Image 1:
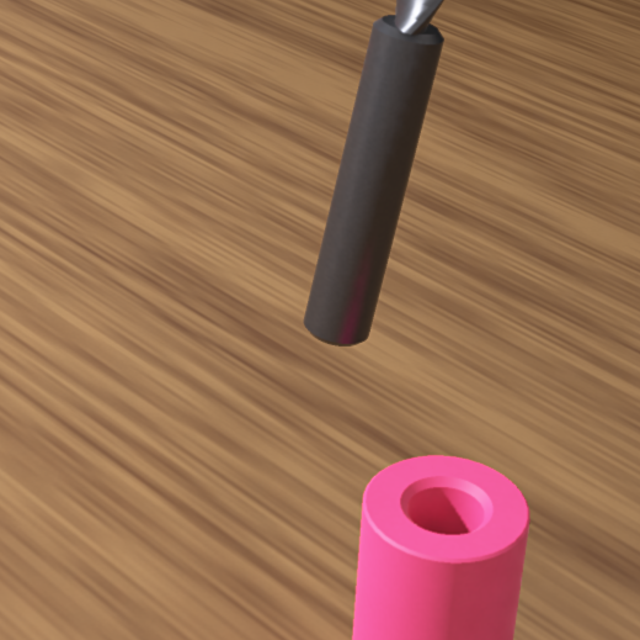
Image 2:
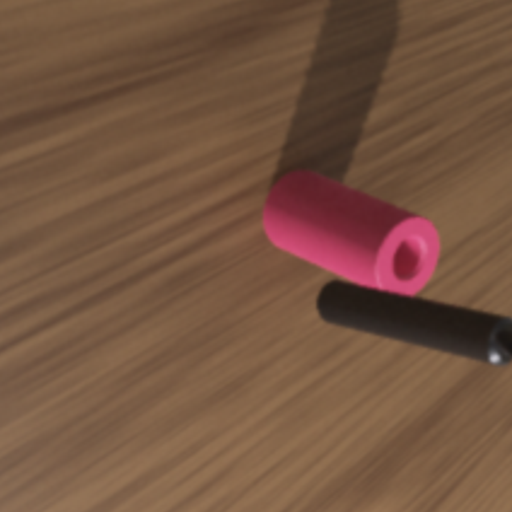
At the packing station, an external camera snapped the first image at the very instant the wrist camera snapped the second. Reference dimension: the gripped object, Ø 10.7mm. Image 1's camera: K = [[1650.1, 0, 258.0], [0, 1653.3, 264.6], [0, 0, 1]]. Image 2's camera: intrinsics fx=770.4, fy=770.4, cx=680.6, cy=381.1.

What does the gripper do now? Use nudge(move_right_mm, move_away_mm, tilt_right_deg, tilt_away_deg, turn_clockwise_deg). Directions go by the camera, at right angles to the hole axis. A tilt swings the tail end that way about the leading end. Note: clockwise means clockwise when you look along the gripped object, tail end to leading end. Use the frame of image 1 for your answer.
nudge(18.9, -29.4, -9, -7, 0)
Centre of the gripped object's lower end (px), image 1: (334, 333)
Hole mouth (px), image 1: (446, 505)
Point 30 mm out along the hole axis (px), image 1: (465, 330)
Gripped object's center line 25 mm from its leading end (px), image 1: (370, 189)
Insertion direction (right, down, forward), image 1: [-0.03, 0.86, 0.51]
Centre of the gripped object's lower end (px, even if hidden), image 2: (332, 301)
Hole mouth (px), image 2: (409, 258)
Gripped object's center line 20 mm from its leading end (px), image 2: (396, 316)
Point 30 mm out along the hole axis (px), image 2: (497, 296)
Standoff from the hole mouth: 8.7 mm
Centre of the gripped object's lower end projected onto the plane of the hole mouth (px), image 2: (304, 288)
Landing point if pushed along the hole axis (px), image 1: (332, 379)
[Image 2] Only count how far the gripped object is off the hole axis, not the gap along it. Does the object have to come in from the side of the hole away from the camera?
No
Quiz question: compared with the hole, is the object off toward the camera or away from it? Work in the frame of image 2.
Toward it
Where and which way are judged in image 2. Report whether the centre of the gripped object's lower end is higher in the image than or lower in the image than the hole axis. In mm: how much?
18.0 mm lower
